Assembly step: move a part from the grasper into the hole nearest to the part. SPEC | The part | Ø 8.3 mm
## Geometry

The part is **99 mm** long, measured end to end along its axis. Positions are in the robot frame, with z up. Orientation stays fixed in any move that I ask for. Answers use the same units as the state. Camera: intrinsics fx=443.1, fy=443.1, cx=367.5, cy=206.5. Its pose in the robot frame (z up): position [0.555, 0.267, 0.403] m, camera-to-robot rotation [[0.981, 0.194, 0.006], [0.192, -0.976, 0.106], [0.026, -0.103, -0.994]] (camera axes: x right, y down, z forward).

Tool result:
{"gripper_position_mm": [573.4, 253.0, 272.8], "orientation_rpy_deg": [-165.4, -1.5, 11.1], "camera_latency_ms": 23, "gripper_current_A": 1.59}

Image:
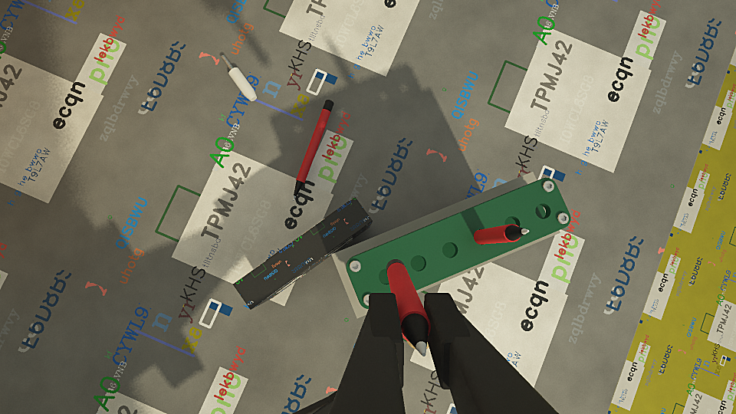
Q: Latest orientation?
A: [-165.4, -1.5, 11.1]
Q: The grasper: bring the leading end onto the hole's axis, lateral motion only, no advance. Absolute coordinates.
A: [574.5, 246.5, 272.8]
